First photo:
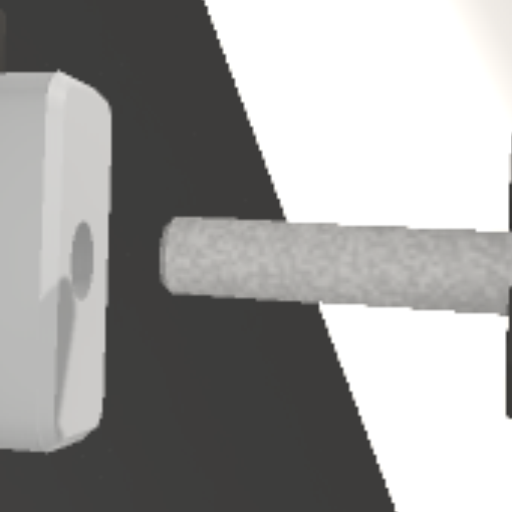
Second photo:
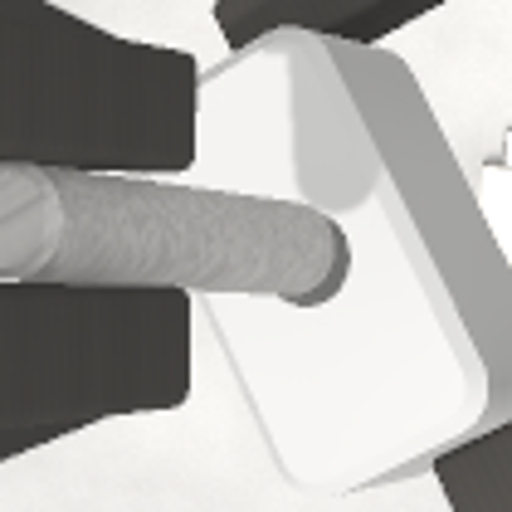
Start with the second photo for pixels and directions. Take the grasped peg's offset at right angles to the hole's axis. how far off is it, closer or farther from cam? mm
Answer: closer, 3 mm

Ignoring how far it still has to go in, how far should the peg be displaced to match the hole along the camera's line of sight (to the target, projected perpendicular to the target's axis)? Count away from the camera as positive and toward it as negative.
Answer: +3 mm

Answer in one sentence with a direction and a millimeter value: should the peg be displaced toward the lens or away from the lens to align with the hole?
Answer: It should be displaced 3 mm away from the lens.

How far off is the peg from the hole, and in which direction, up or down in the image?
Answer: 1 mm up

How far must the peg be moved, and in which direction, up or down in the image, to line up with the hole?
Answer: 1 mm down

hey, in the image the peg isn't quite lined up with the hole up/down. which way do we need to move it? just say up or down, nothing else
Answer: down

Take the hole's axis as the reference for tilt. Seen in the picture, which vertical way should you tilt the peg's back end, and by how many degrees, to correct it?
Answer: Down, 2°
